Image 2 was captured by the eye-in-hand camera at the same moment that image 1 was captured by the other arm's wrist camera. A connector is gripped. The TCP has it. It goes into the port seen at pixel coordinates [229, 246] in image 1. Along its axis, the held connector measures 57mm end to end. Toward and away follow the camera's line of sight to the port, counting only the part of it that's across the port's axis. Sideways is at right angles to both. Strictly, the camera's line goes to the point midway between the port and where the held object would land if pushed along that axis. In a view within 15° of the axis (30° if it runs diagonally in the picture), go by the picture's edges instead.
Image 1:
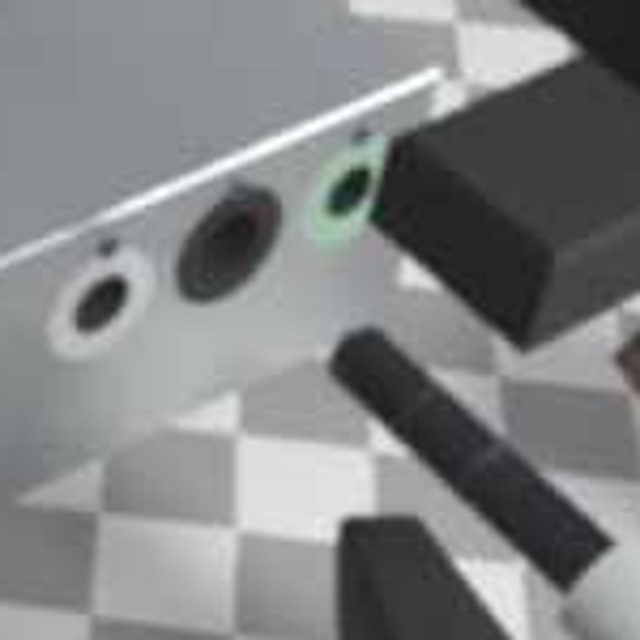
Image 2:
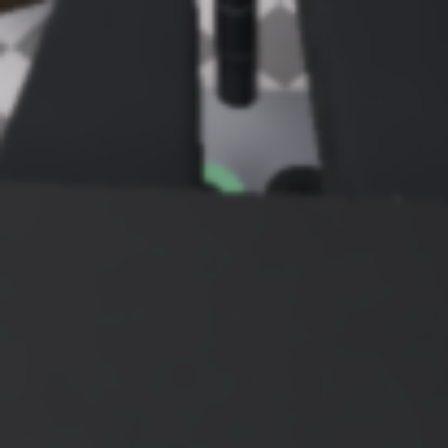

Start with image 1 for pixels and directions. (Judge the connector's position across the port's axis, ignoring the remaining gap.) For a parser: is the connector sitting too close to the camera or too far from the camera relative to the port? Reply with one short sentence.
It is too far from the camera.
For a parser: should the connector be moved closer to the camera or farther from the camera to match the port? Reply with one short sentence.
It should be moved closer to the camera.
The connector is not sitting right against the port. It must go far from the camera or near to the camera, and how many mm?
Near to the camera, by 14.0 mm.
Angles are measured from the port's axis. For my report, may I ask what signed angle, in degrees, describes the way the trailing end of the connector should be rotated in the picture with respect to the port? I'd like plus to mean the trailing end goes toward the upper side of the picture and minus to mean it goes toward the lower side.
+3°
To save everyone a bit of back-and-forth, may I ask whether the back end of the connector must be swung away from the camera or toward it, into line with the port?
Toward
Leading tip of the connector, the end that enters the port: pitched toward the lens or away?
Toward the lens
